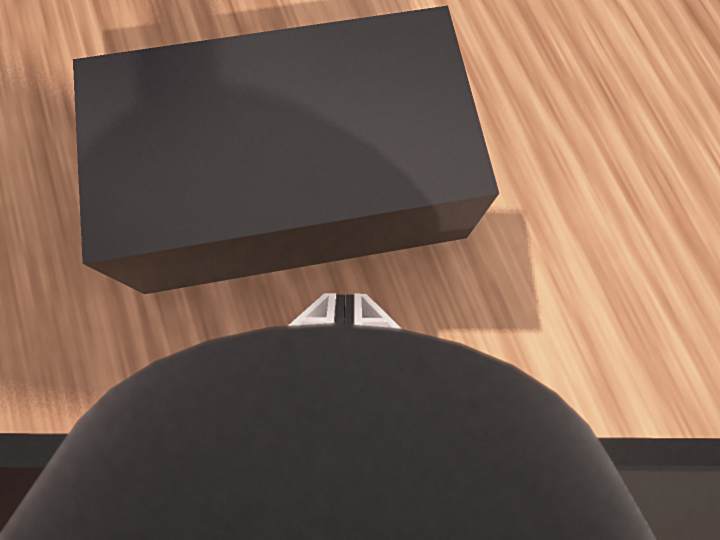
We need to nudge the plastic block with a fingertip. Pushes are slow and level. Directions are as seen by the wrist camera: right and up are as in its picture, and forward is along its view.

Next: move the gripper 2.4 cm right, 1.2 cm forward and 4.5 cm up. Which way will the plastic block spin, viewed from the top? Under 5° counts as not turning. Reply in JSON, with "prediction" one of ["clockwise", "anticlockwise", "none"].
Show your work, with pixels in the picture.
The push goes from [345, 308] to [434, 140].
In the picture, it goes mostly up.
The center of mass is at [288, 157].
The push's line passes right of the center of mass.
Pushing up, right of the center of mass, turns it counterclockwise.
Answer: {"prediction": "anticlockwise"}

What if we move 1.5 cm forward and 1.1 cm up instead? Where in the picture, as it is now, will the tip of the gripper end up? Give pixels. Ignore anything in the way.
[346, 264]

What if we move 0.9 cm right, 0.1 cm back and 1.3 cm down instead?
[380, 361]

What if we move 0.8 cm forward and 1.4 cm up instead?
[346, 255]

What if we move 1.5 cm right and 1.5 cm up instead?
[404, 247]
